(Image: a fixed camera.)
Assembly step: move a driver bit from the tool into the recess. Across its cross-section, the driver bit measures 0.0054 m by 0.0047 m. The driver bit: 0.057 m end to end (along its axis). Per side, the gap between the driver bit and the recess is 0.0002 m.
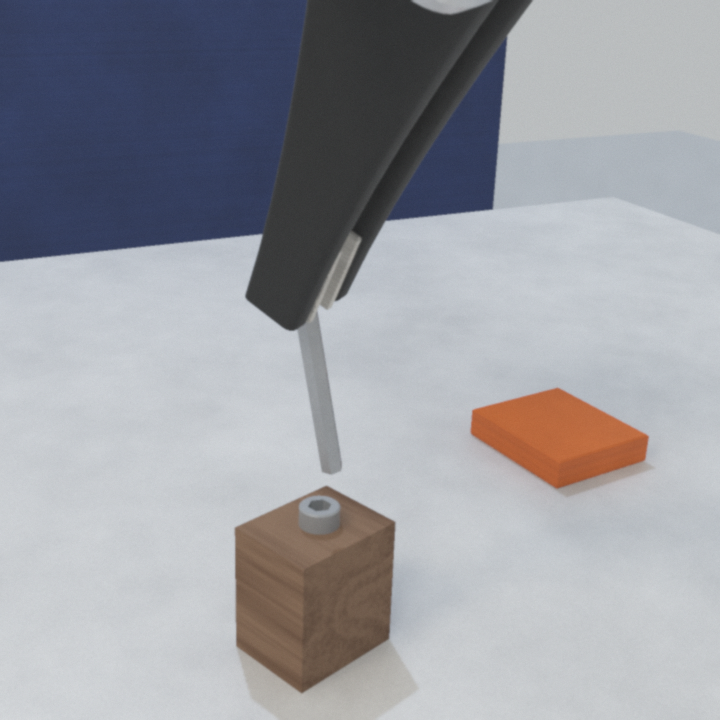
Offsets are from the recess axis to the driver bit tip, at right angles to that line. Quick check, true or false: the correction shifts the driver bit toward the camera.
False

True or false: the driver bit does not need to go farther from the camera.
False

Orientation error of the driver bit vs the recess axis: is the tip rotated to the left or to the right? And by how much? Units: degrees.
right, 9 degrees

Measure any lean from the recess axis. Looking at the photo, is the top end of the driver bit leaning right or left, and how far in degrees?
Left, 9°

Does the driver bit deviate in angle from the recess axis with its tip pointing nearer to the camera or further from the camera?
further

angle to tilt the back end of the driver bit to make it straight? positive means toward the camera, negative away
-6°
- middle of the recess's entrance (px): [319, 505]
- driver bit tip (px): [332, 469]
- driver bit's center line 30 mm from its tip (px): [313, 358]
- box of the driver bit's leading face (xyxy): [322, 462, 342, 475]
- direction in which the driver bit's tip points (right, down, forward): [0.13, 0.87, 0.48]
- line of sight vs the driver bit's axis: 56 degrees
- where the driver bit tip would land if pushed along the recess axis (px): [330, 512]
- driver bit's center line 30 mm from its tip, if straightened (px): [335, 351]
